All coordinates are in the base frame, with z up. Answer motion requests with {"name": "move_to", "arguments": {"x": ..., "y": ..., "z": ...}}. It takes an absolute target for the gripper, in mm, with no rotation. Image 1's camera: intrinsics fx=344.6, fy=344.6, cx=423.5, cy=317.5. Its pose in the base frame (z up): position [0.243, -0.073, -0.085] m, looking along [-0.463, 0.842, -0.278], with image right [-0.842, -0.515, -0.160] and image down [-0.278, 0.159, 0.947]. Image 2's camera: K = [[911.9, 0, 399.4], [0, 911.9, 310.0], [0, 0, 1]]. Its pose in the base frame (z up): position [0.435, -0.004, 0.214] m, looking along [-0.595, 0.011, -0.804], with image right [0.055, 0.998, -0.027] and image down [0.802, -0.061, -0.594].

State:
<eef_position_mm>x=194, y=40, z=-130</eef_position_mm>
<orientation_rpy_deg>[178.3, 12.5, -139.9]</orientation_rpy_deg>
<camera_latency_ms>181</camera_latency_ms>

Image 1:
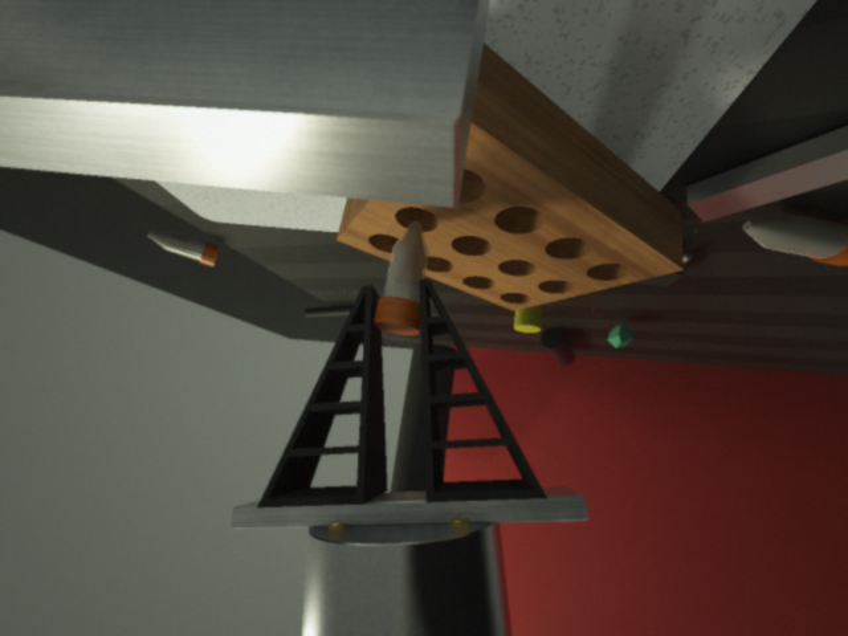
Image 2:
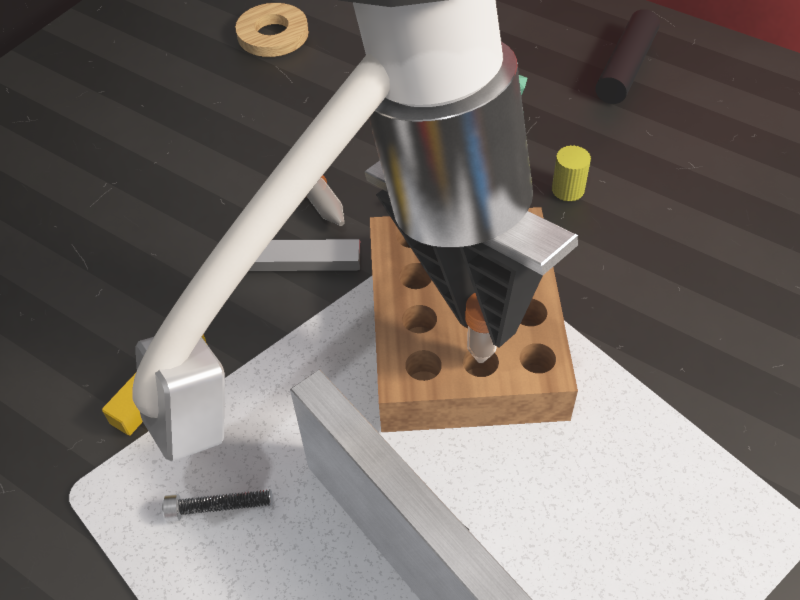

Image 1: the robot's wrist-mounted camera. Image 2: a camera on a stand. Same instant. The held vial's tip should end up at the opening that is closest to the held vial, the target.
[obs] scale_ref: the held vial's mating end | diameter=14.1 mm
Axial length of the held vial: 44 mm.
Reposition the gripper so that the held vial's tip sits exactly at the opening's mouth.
{"name": "move_to", "arguments": {"x": 194, "y": 40, "z": -131}}

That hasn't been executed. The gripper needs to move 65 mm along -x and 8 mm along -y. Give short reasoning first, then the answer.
Now at x=194, y=40, z=-130
Move by x=-65, y=-8, z=0
x: 194 - 65 = 129
y: 40 - 8 = 32
z: -130 + 0 = -130
=> {"name": "move_to", "arguments": {"x": 129, "y": 32, "z": -130}}
